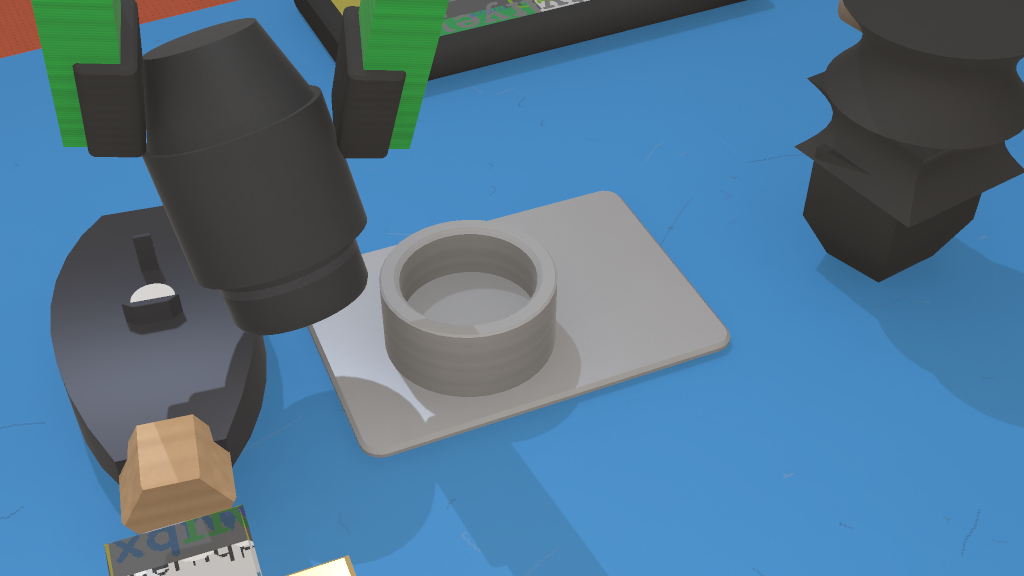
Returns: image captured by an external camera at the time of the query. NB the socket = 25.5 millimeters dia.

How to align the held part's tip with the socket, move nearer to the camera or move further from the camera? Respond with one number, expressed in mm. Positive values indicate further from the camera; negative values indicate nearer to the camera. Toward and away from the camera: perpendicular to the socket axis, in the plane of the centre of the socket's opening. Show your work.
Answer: Tip at (303, 301), socket at (468, 274)
Gap along the axis ≈ 6.4 mm
Pushed straight in, it lands at (307, 328)
Its miss has a component of 39.6 px nearer to the camera
Scale that way ≈ 3.75 px/mm
Offset = 39.6 / 3.75 = 10.6 mm
So: 10.6

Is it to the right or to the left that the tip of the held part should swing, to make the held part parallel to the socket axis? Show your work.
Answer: Tip at (303, 301)
30 mm back along its center line: (239, 138)
If it were straight, that would be at (281, 157)
The difference has a component of 45.4 px to the left
At about 6.44 px/mm, that's 45.4 / 6.44 = 7.0 mm
Its top leans asin(7.0 / 30) = 13° that way, so its tip points to the right
So: left

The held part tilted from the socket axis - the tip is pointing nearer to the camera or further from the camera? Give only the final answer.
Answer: nearer
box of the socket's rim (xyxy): [398, 230, 537, 321]
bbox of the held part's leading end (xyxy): [239, 270, 366, 335]
